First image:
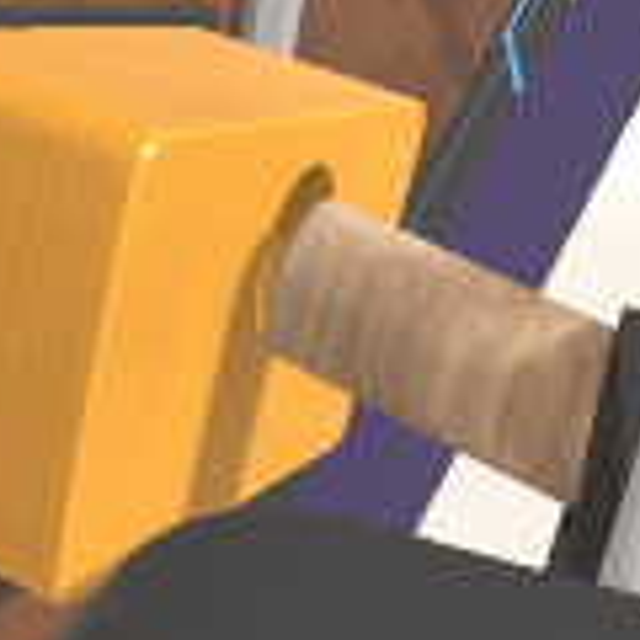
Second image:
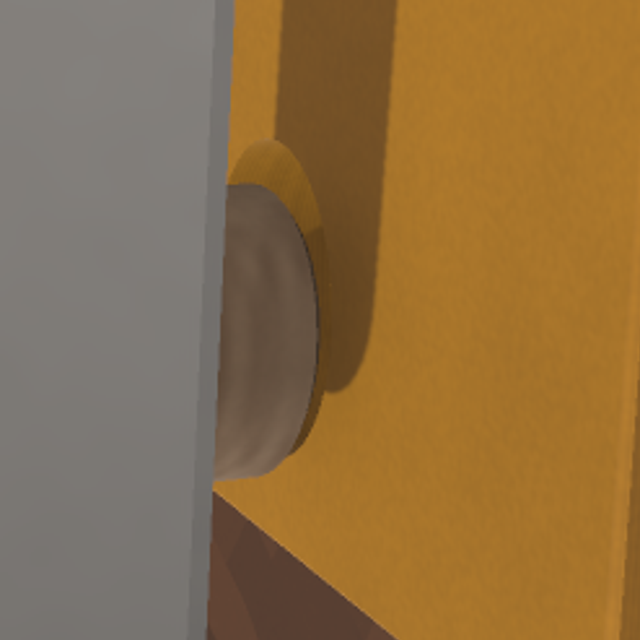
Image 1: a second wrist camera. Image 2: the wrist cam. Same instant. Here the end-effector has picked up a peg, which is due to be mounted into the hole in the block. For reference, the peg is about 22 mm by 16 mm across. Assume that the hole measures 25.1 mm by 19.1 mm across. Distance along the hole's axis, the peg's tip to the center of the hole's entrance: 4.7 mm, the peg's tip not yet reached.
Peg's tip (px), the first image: (299, 275)
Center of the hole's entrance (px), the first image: (295, 252)
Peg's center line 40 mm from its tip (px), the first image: (569, 407)
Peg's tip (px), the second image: (262, 329)
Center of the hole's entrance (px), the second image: (270, 298)
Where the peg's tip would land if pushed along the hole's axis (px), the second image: (319, 324)
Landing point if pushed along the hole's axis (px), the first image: (268, 263)

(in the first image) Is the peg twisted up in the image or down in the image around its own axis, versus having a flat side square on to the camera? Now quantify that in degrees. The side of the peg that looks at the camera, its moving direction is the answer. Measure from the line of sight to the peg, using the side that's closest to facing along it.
Down, 20°

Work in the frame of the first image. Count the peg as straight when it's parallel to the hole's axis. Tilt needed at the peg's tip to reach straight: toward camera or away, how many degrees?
Toward, 7°

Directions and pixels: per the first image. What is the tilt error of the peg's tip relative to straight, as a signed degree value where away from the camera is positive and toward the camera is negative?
+7°

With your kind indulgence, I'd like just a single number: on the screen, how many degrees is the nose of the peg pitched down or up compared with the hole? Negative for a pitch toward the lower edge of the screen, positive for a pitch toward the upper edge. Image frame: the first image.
+5°

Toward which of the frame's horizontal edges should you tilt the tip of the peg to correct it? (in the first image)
Toward the bottom edge

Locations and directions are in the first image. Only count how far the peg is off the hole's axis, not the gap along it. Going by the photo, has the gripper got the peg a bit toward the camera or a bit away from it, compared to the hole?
A bit toward the camera, 7.3 mm.

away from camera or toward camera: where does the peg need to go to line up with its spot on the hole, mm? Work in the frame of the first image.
away from camera, 7.3 mm
